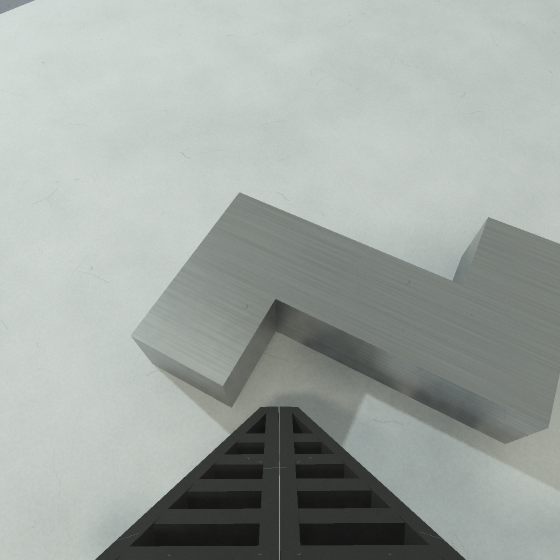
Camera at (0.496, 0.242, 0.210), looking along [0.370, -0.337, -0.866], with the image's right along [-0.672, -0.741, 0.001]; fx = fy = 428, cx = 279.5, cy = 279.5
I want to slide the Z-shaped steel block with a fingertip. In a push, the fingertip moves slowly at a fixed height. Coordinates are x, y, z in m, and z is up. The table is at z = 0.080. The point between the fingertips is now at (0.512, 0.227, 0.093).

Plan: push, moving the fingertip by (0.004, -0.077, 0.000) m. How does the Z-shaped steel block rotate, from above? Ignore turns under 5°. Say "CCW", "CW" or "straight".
CCW

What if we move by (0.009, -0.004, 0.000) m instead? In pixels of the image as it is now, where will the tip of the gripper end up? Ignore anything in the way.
(268, 393)

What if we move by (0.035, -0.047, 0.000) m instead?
(313, 244)

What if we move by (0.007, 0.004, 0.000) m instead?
(249, 417)
